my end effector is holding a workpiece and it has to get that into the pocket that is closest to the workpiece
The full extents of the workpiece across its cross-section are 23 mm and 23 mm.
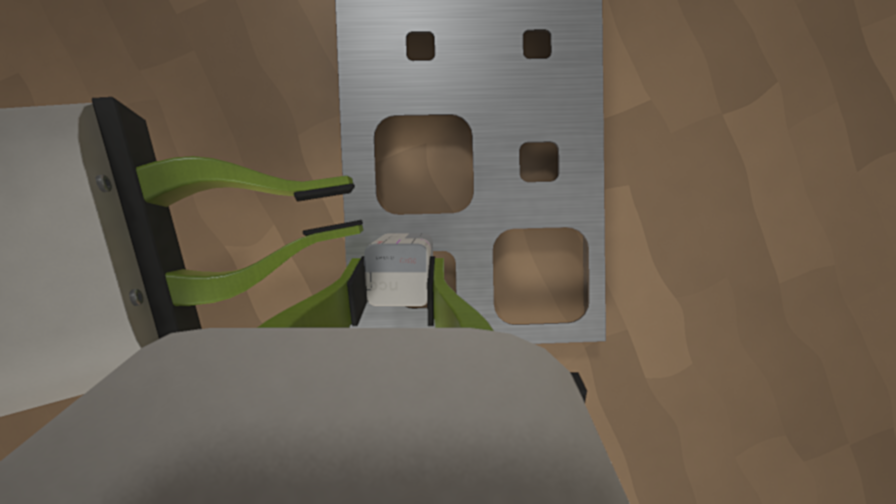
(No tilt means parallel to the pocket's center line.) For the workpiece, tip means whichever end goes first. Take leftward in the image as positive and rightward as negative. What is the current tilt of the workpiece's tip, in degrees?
-2°
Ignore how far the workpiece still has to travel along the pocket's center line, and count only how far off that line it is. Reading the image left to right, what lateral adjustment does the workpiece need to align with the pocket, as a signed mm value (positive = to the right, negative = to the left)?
+8.5 mm
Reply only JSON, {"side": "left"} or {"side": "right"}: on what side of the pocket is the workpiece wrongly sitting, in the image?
{"side": "left"}
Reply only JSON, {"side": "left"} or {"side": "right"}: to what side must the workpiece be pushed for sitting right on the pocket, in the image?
{"side": "right"}
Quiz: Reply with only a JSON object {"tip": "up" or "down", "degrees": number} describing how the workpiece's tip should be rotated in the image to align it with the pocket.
{"tip": "down", "degrees": 7}
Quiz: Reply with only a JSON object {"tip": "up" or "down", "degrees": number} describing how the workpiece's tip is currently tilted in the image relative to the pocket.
{"tip": "up", "degrees": 7}
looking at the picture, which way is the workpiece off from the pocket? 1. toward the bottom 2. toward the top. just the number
2
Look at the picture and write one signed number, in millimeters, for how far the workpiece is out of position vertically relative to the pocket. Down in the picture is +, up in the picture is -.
-11.7 mm
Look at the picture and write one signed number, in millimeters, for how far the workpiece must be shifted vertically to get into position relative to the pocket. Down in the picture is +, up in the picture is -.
+11.7 mm
